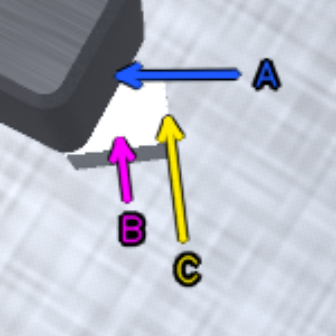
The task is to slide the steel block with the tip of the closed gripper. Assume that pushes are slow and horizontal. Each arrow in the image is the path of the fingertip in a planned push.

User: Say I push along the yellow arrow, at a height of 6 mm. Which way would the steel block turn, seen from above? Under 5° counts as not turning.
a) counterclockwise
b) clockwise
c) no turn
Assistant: a

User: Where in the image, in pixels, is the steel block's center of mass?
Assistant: [117, 121]

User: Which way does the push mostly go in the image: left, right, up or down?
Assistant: up

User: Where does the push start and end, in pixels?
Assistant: From [183, 239] to [168, 120]
